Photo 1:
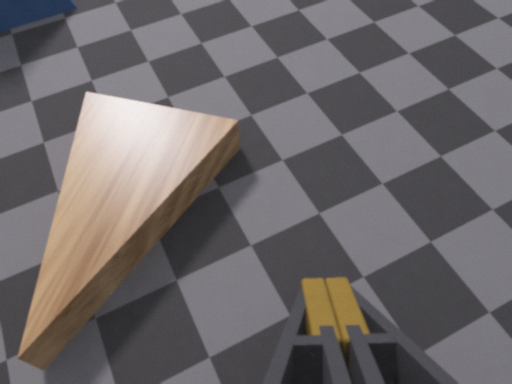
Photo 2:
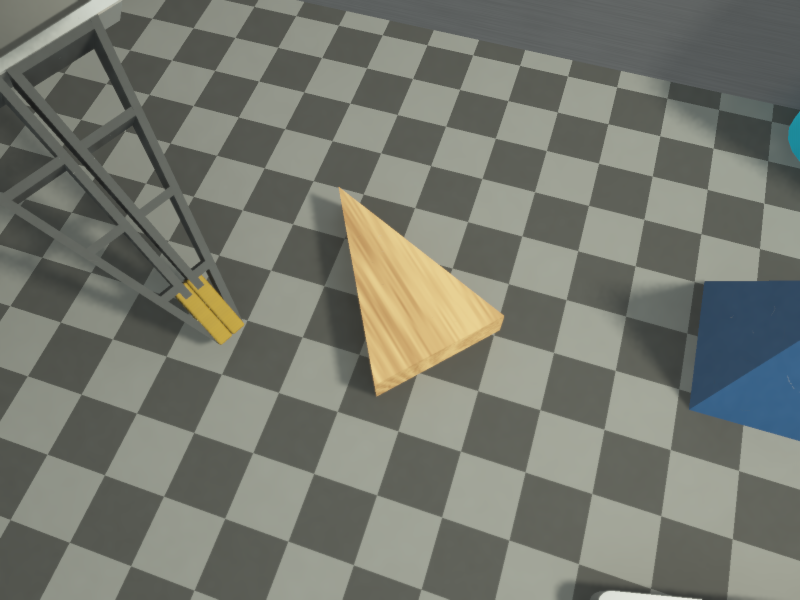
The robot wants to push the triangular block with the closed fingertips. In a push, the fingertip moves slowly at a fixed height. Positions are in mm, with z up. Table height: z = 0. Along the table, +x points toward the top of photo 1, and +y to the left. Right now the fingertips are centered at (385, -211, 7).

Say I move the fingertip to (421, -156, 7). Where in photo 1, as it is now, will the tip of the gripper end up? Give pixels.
(142, 190)

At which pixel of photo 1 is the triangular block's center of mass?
(129, 183)

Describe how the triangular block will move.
It slides along with almost no turn.
